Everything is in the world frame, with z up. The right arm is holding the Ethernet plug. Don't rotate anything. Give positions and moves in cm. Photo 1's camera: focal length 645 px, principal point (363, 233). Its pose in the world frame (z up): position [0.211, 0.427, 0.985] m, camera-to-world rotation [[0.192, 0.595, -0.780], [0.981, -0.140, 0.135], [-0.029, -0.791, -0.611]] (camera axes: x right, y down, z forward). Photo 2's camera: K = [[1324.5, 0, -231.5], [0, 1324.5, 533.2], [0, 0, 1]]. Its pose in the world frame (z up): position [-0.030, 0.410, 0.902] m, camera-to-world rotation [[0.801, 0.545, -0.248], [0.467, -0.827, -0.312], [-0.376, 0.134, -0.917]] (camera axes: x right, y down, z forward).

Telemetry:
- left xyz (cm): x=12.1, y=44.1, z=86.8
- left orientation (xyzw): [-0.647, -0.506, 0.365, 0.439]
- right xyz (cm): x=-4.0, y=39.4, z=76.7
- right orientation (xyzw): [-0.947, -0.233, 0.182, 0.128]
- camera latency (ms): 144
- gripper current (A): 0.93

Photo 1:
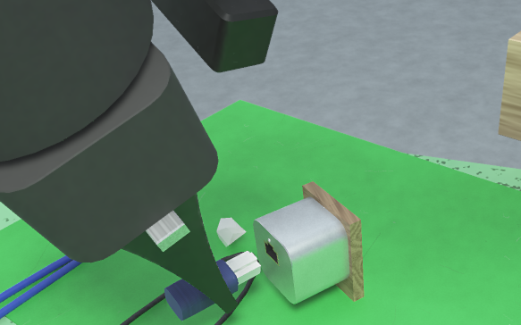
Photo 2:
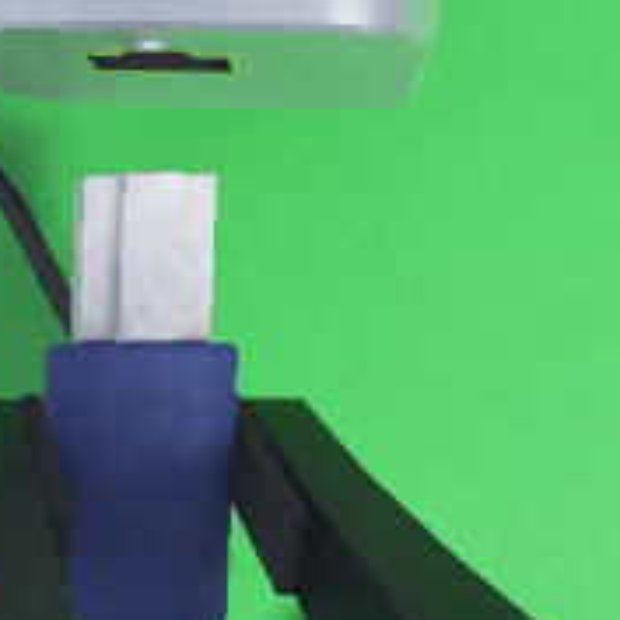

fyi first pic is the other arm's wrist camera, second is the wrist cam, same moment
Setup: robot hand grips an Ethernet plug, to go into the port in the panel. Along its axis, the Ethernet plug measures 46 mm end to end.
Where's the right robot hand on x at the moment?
-4.0 cm
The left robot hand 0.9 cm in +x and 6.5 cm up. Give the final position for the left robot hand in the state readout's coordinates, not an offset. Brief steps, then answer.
Now at x=12.1, y=44.1, z=86.8
Move by x=0.9, y=0.0, z=6.5
x: 12.1 + 0.9 = 13.0
y: 44.1 + 0.0 = 44.1
z: 86.8 + 6.5 = 93.3
=> x=13.0, y=44.1, z=93.3
